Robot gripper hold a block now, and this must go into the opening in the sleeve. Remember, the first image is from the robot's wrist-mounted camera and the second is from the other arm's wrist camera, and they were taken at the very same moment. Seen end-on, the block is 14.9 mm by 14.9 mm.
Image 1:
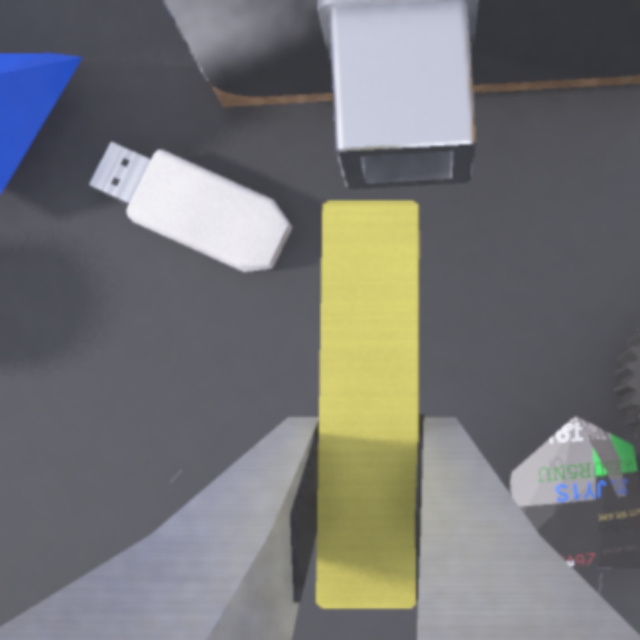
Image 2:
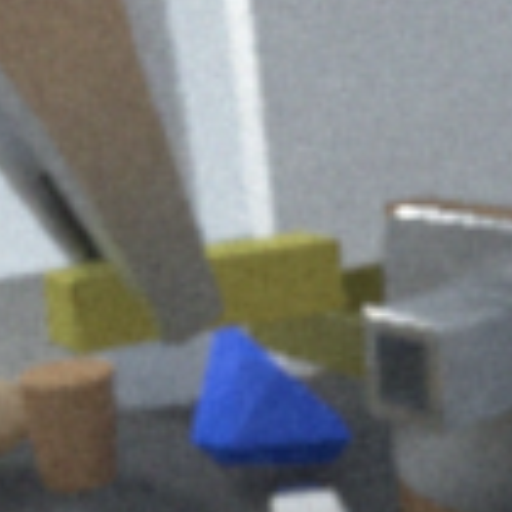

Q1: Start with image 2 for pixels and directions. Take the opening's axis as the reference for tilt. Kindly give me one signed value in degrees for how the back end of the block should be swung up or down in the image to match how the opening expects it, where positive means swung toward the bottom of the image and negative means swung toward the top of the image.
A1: +3.6°

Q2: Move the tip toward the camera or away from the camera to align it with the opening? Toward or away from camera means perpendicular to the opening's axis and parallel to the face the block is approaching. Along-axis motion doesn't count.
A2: Away

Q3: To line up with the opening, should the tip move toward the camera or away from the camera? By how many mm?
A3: 2.4 mm away

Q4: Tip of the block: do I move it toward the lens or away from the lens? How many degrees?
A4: Away from the lens, 2.4°
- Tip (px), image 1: (373, 213)
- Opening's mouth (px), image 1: (407, 167)
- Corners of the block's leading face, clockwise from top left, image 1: (328, 201), (412, 201), (414, 225), (336, 225)
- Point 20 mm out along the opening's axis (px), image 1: (413, 271)
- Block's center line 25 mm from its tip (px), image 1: (371, 364)
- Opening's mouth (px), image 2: (401, 372)
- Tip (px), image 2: (323, 268)
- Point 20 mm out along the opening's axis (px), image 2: (333, 392)
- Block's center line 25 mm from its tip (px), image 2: (225, 284)
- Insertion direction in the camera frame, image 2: [0.88, -0.27, 0.38]
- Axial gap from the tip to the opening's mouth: 15.5 mm
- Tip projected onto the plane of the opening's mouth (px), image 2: (376, 256)
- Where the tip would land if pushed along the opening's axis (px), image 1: (368, 122)
